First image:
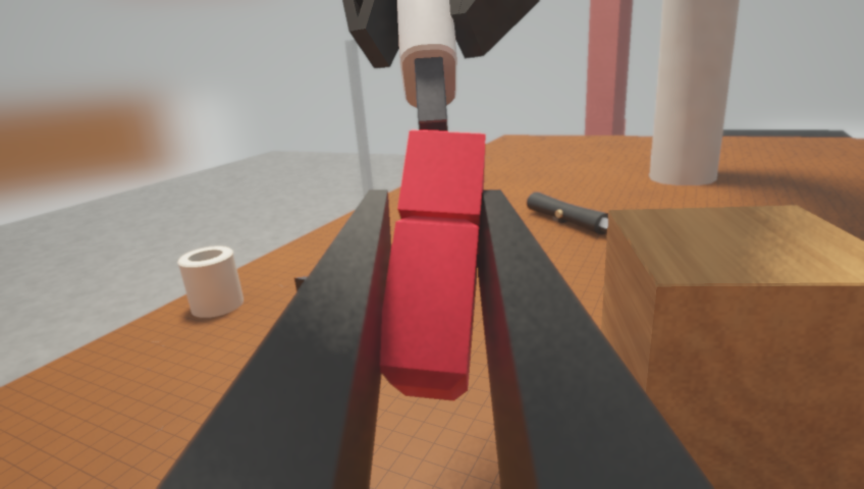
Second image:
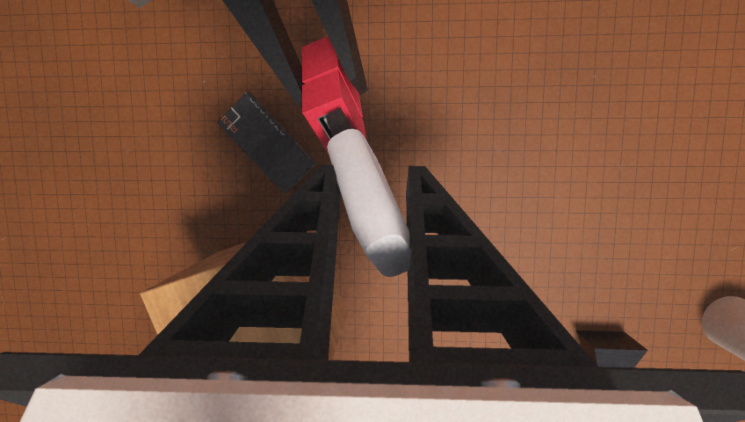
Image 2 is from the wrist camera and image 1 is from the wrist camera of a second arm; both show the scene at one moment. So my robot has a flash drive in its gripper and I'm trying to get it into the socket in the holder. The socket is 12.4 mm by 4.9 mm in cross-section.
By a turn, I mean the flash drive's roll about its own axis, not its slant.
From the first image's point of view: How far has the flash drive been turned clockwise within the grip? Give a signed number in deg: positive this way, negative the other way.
23.7
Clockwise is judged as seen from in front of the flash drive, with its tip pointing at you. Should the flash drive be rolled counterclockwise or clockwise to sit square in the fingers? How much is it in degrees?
23.7 degrees counterclockwise
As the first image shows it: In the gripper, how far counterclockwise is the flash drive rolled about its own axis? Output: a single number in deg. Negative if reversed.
-23.7
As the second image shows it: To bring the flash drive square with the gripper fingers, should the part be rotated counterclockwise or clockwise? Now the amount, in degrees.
23.7 degrees clockwise
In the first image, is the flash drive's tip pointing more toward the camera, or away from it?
toward
